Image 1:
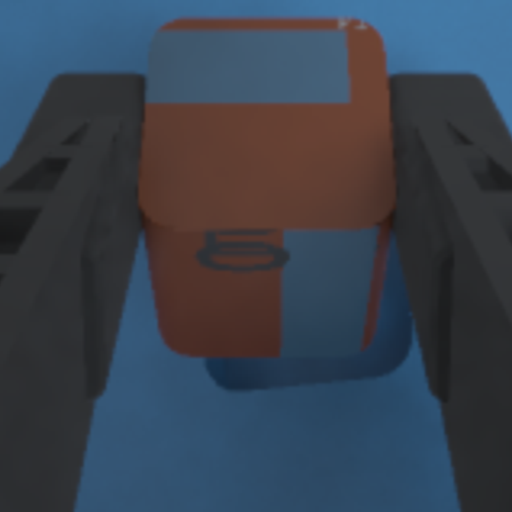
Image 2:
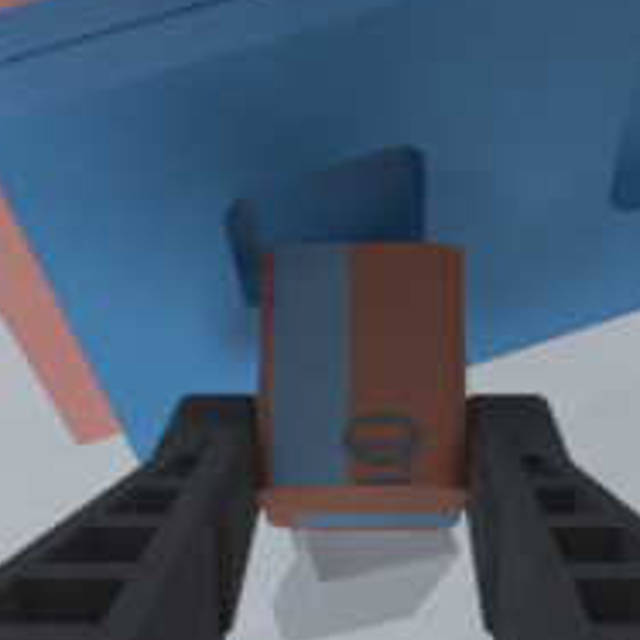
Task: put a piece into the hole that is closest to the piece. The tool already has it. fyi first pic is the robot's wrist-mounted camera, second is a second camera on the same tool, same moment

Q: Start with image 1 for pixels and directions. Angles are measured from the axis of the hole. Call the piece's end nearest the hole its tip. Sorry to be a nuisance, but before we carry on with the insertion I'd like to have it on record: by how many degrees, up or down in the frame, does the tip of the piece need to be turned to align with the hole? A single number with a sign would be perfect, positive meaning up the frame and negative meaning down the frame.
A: +11°
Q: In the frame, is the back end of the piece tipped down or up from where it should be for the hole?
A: up
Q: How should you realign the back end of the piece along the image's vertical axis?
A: Tilt it down
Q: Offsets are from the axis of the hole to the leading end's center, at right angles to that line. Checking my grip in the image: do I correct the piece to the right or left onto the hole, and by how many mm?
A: Right, 1.3 mm
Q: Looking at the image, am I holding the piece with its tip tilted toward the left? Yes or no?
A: Yes
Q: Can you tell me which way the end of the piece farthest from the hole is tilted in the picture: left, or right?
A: Right
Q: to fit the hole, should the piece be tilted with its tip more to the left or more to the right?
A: right
